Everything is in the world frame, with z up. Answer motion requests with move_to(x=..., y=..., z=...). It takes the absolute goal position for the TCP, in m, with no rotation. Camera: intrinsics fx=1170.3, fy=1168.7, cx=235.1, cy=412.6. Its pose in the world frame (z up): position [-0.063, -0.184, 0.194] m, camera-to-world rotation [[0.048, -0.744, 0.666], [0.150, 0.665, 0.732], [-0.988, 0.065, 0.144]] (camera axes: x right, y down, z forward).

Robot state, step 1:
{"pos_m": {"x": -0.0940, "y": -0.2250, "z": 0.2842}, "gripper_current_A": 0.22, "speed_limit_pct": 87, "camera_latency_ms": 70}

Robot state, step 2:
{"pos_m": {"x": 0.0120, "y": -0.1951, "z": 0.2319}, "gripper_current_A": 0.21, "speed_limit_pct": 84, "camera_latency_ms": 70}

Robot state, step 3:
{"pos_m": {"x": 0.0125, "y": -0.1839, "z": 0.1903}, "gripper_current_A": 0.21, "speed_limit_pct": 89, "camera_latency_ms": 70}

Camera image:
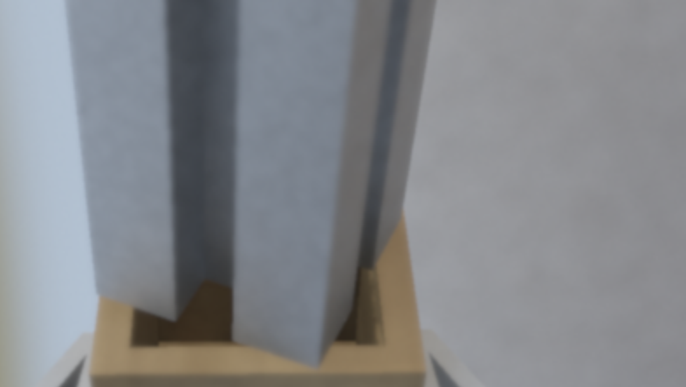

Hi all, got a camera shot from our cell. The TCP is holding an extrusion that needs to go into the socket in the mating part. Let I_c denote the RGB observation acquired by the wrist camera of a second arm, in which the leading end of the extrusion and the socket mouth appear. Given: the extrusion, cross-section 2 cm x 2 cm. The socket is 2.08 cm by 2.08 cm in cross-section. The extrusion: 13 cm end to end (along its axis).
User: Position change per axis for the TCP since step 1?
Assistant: {"x": 0.1065, "y": 0.0411, "z": -0.0939}
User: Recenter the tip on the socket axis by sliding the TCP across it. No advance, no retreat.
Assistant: move_to(x=0.0125, y=-0.1839, z=0.1900)
